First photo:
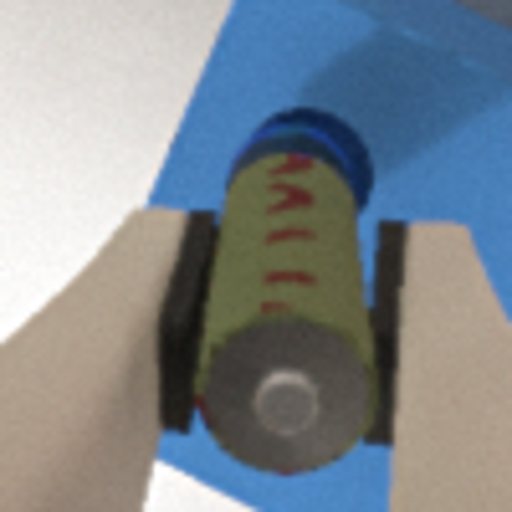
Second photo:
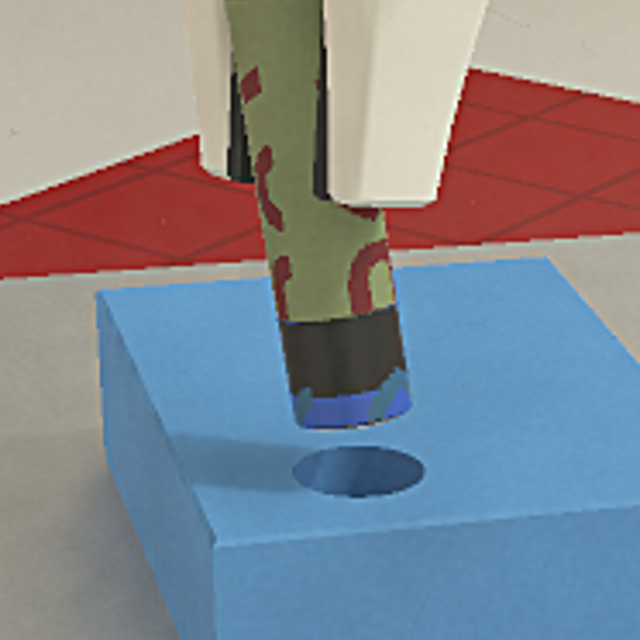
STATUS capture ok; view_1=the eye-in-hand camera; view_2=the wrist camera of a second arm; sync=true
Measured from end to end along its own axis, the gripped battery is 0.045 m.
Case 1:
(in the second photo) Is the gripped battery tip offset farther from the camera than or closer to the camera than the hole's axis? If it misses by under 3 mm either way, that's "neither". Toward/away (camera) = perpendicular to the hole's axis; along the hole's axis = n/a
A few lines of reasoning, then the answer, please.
The second photo: tip at (354, 417), hole at (358, 471)
The first photo: tip at (289, 184), hole at (306, 173)
Let g be the gap along the axis, d the offset away from the second photo's camera, and s the offset to the right in the second photo
s ≈ -0.3 mm
In the second photo it looks 4.7 mm out along the axis: 0.92 g + 0.39 d = 4.7
In the first photo it looks -0.6 mm across the axis (right is positive): 1.0 d - 0.01 s = -0.6
Solving: g = 5.4 mm, d = -0.6 mm
Answer: neither
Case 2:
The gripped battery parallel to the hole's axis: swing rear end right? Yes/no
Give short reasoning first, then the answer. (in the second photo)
Tip at (354, 417)
30 mm back along its center line: (299, 72)
If it were straight, that would be at (348, 81)
The difference has a component of 49.9 px left
At about 11.91 px/mm, that's 49.9 / 11.91 = 4.2 mm
Its rear end leans asin(4.2 / 30) = 8° that way, so its tip points right
Answer: Yes
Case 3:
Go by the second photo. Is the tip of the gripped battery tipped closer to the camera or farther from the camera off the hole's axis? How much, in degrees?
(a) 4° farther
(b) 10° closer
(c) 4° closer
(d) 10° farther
b
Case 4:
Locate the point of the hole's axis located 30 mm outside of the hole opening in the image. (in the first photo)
(214, 292)
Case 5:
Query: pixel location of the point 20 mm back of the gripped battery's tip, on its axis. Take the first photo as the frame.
(288, 261)
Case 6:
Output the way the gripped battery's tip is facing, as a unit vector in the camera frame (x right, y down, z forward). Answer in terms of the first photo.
[-0.01, -0.32, 0.95]
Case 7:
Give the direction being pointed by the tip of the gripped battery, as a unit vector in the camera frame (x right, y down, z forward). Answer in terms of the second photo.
[0.12, 0.94, 0.33]
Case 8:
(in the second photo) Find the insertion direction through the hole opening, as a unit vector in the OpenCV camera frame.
[-0.04, 0.88, 0.47]
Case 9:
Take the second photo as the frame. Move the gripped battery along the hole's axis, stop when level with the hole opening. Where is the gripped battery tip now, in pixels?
(355, 473)
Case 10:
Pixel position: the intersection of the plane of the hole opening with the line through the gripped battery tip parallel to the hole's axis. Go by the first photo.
(303, 166)
